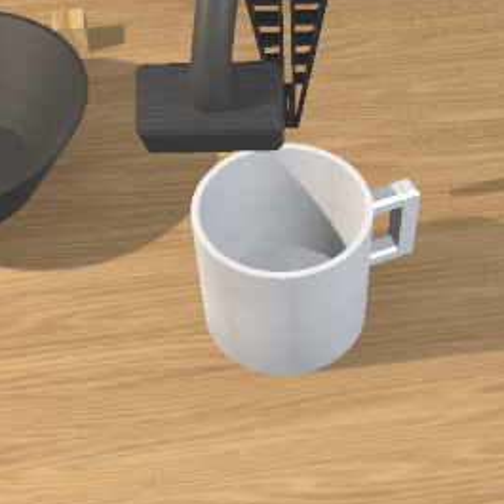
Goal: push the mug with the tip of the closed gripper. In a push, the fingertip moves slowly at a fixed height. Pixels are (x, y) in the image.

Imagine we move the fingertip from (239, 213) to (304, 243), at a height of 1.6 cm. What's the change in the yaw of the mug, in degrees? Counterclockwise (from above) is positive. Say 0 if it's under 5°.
-22
